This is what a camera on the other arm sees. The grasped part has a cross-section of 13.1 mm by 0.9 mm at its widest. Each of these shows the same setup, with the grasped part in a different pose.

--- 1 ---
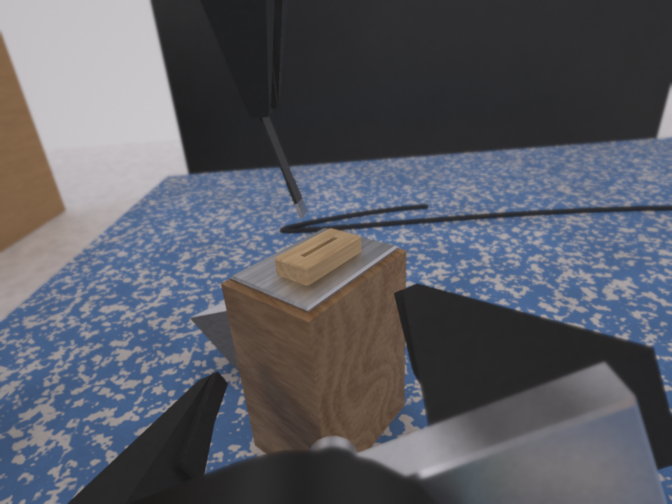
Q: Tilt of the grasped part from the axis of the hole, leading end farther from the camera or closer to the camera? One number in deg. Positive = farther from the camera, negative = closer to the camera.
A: -14
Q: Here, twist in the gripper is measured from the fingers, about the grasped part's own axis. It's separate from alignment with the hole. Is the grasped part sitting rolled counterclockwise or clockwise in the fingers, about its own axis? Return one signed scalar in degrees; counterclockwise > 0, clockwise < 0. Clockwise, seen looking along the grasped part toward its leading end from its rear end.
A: 2
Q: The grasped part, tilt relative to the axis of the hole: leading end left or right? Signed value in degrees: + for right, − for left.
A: 16
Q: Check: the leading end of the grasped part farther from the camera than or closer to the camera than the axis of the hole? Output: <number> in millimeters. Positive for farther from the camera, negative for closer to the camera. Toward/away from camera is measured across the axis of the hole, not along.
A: 4
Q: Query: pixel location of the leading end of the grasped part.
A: (304, 214)

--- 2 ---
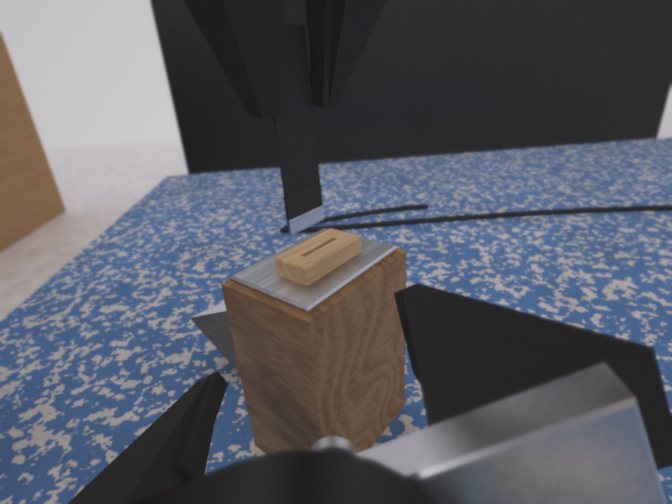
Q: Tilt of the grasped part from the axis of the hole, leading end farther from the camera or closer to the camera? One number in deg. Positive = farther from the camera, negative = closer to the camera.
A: -2
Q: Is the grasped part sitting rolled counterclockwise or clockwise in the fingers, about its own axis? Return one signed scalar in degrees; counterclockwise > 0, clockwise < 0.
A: 4
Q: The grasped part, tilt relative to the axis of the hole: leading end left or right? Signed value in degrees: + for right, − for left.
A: 1
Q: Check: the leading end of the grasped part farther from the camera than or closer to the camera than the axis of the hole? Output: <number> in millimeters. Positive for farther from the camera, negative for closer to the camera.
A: -5
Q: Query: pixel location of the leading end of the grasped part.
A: (307, 226)

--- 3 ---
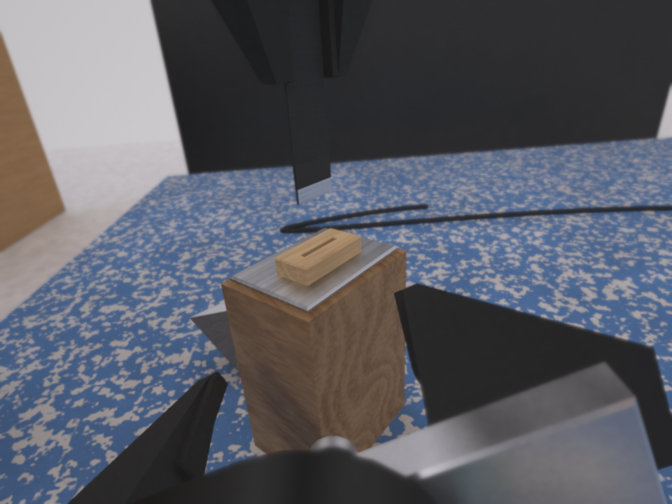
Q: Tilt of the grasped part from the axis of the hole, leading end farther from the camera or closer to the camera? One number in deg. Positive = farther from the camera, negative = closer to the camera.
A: 0
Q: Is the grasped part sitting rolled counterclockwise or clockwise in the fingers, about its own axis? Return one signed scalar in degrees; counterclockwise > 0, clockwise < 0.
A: 0
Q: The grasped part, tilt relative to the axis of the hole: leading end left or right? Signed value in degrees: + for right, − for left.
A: 0
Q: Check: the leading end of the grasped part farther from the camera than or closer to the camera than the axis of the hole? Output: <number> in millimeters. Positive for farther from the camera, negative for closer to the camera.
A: 0
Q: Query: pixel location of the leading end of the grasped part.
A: (315, 197)

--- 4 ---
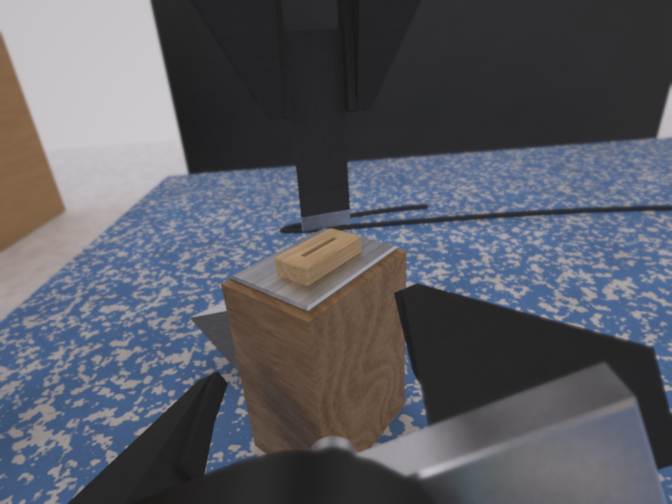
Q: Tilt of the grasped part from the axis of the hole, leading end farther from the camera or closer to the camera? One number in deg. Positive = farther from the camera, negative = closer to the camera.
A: 0
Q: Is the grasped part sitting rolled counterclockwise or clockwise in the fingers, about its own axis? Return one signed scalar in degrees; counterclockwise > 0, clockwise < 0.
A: 0
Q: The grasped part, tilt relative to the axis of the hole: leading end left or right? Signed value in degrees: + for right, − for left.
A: 0
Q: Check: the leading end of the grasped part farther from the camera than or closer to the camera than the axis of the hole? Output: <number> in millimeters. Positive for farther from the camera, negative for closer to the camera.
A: -2
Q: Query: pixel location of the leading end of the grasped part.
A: (326, 226)

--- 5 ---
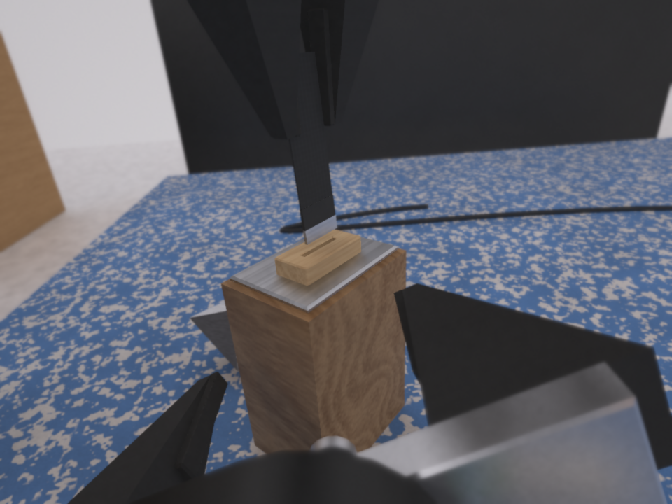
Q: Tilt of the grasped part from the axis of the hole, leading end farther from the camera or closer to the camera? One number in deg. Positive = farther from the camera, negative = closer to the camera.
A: -1
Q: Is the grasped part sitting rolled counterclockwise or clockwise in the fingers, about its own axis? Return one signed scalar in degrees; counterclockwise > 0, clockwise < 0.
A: -7
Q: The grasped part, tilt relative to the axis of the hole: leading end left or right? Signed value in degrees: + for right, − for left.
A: 3
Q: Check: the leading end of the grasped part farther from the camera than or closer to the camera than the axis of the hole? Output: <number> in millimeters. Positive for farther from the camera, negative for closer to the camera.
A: 2
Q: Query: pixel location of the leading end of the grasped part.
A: (321, 235)
